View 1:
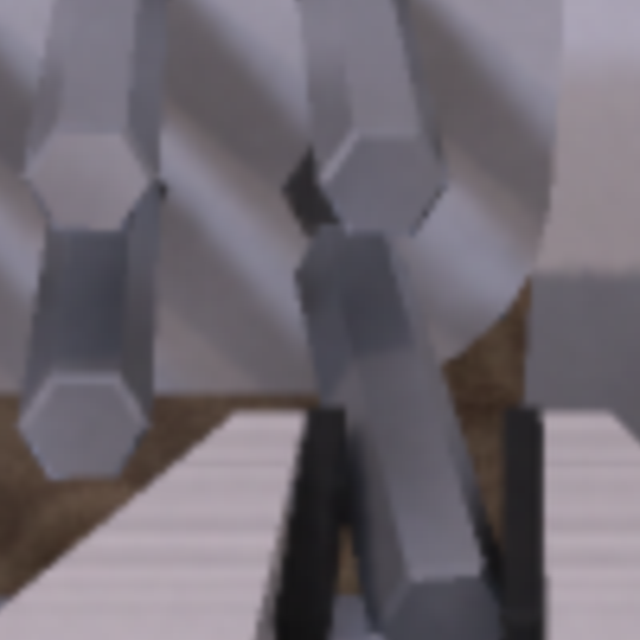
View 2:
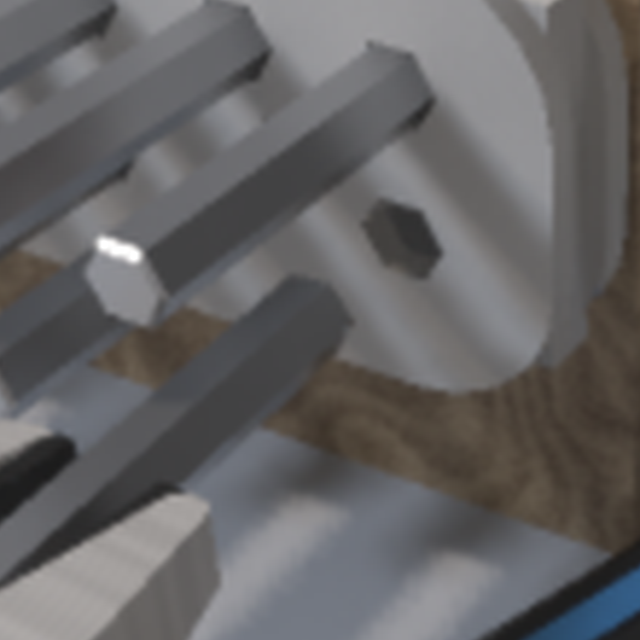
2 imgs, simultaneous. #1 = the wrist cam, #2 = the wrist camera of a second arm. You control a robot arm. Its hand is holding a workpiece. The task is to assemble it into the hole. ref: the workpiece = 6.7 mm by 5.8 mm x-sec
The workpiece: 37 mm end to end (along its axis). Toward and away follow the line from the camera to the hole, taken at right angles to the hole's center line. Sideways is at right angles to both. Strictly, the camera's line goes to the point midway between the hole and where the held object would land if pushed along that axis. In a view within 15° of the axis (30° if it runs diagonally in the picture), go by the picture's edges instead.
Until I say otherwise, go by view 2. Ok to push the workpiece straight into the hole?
No. Tilt the workpiece's tail end 3 degrees away from the camera, pivoting on its leading end. Turn it 4 degrees clockwise, as seen from its tail end. Then guide it straight in.
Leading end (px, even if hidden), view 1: (350, 266)
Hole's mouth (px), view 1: (340, 192)
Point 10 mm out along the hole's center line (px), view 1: (349, 262)
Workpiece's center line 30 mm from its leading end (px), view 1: (422, 539)
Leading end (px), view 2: (318, 309)
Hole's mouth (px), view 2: (402, 239)
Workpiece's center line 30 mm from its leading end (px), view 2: (41, 560)
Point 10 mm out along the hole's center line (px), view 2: (323, 305)
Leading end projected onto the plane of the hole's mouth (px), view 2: (402, 238)
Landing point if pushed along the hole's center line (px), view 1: (340, 191)
